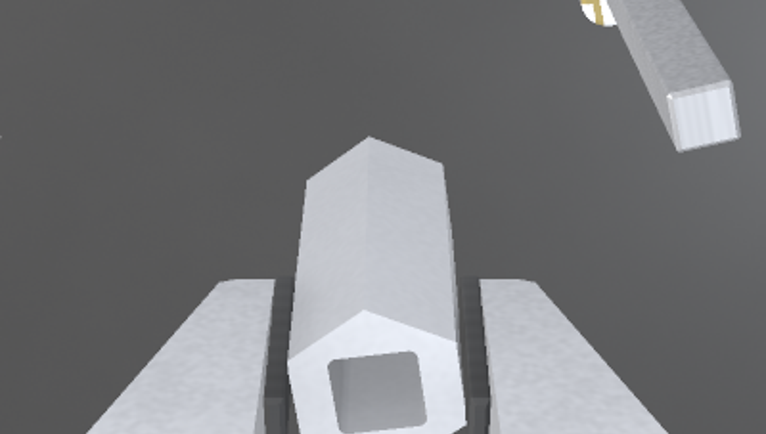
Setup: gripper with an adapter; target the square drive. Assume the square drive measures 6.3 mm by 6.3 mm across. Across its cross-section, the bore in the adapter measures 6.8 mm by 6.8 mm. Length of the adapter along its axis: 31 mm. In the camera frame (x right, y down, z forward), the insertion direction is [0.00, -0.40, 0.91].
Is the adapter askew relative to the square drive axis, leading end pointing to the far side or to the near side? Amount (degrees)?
2 deg to the near side
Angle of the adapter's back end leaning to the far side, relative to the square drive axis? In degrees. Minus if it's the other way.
+2
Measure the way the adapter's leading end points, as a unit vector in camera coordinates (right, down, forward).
[0.01, -0.43, 0.90]
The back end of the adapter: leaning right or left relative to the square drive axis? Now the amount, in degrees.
1 deg left
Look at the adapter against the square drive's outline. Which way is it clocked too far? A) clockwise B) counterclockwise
A
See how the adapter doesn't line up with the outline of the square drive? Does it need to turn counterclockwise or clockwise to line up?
counterclockwise
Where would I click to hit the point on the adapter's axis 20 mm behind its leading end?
[378, 316]
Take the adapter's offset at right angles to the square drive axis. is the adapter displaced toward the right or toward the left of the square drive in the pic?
toward the left
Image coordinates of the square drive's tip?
[705, 118]
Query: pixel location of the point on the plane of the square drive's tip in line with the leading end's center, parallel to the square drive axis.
[379, 174]
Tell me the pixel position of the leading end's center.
[380, 205]
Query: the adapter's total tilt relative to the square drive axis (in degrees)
2
